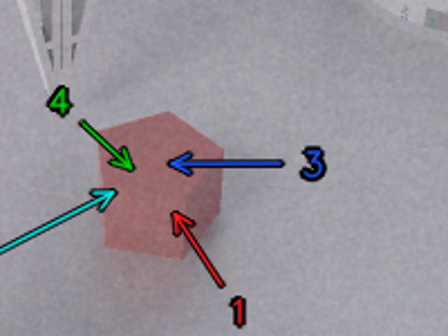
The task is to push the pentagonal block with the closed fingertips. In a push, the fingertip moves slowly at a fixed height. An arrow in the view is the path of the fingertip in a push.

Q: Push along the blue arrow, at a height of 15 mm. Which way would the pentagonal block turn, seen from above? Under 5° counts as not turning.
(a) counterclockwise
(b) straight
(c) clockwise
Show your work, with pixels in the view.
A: The push goes from [281, 163] to [171, 163].
In the view, it goes mostly left.
The center of mass is at [155, 185]. Projected to the push's height, it's at [155, 174].
The push's line passes above the center of mass.
Pushing left, above the center of mass, turns it counterclockwise.
Answer: a
